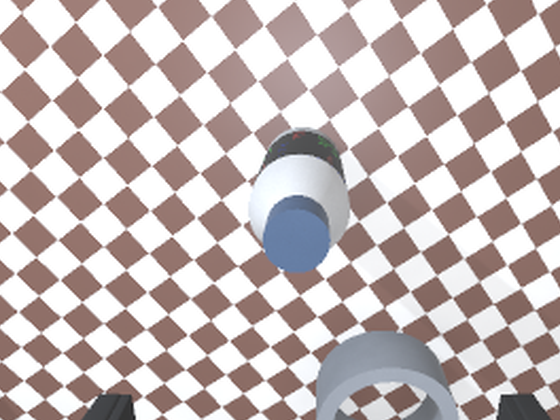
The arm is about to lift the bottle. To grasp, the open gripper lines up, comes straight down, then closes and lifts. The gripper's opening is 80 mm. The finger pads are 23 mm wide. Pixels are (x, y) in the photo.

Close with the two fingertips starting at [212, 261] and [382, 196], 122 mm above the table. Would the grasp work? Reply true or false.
true
